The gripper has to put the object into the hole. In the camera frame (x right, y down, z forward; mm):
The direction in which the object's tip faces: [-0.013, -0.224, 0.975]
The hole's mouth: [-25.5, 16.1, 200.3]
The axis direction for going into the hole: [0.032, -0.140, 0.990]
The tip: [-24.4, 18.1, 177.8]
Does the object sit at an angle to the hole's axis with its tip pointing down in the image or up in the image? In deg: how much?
4.9° up
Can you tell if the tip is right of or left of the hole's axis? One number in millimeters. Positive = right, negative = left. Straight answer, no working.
1.9
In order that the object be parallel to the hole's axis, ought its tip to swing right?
yes
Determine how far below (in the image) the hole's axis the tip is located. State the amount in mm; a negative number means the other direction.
-1.2
